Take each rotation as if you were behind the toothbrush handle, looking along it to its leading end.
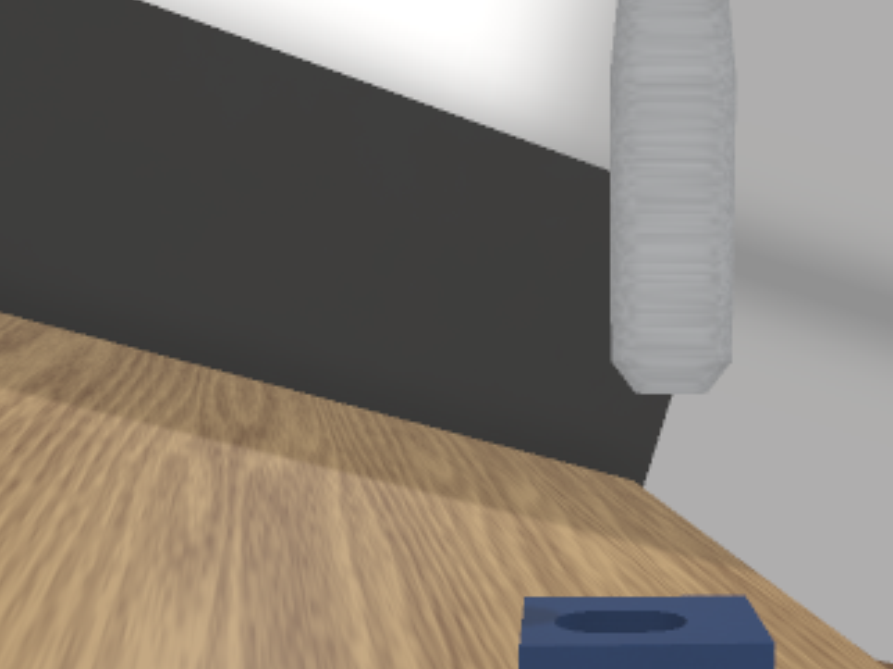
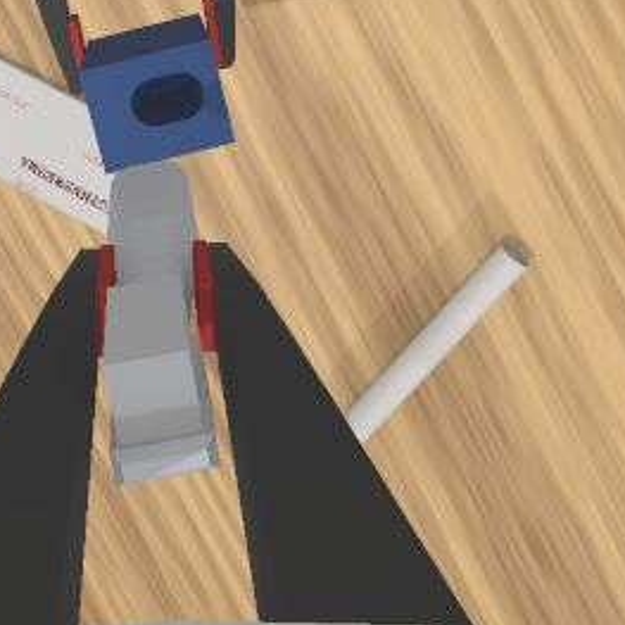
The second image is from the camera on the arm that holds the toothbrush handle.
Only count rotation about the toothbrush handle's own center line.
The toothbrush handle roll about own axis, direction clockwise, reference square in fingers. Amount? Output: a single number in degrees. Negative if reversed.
-8
